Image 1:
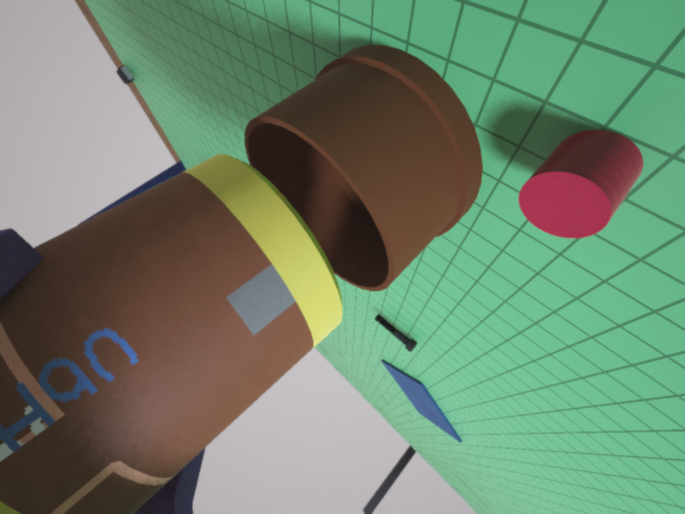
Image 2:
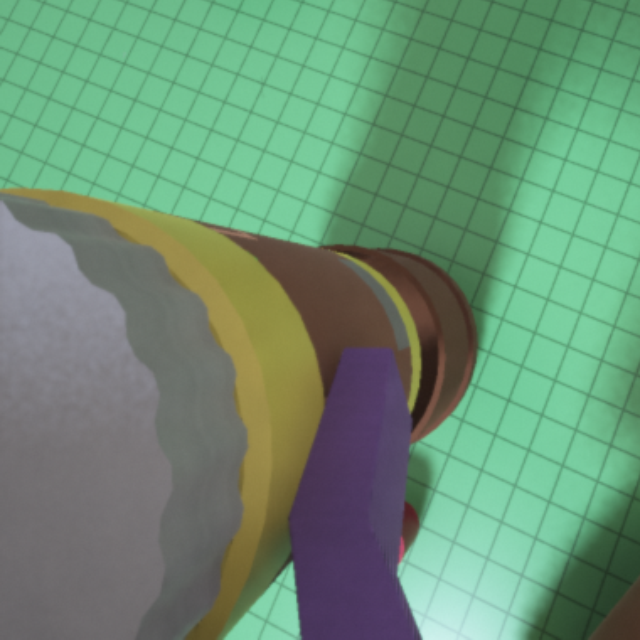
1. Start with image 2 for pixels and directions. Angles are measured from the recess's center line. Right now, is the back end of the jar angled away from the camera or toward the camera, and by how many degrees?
Toward the camera, 5.3 degrees
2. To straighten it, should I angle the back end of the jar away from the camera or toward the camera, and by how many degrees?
Away from the camera, 5.3 degrees
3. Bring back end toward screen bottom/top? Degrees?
Toward screen top, 1.5°
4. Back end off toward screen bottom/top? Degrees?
Toward screen bottom, 1.5°
